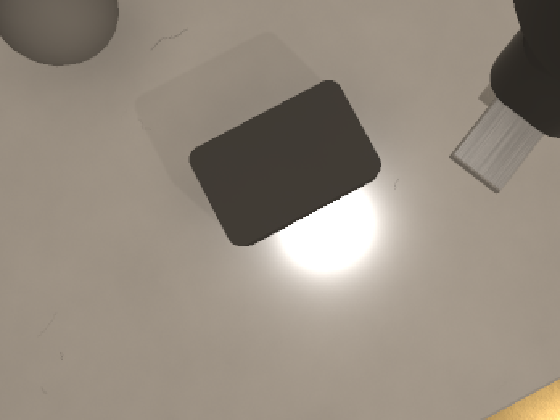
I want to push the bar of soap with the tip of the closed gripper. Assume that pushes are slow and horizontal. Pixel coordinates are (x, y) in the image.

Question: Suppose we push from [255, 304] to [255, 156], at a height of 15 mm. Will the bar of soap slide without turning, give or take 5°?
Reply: No.
